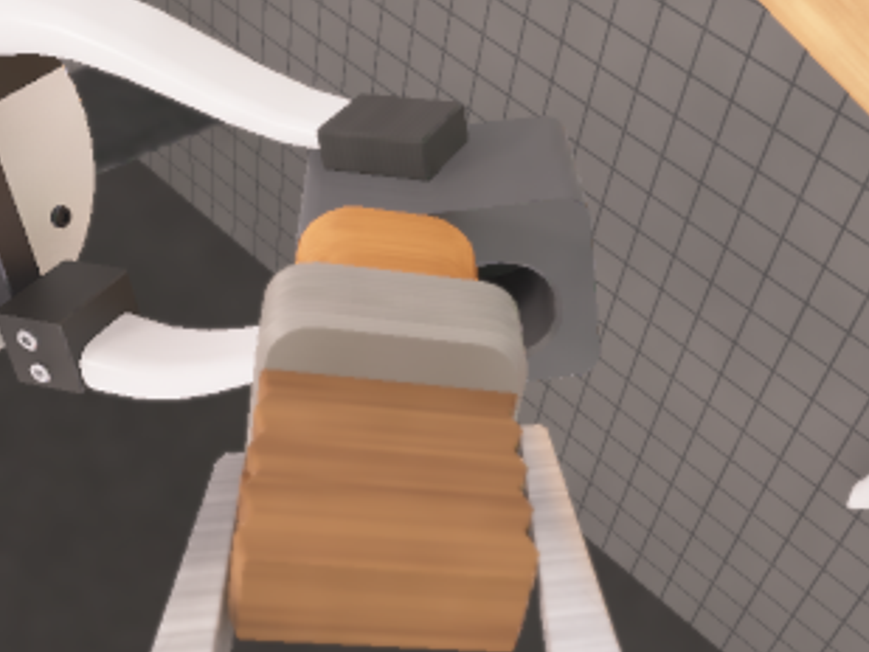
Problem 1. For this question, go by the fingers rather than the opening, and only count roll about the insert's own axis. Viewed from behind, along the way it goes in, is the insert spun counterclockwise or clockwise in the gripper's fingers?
clockwise

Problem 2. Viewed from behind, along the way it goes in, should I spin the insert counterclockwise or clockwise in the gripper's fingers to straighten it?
counterclockwise

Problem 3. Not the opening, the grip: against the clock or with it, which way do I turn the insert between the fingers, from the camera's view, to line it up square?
against

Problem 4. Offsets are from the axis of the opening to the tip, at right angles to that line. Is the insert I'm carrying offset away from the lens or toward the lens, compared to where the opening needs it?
It's offset toward the lens.

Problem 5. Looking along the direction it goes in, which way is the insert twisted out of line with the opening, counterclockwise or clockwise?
It's twisted 16° clockwise out of line.

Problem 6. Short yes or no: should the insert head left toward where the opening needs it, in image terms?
No

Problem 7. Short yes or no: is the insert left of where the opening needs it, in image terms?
Yes
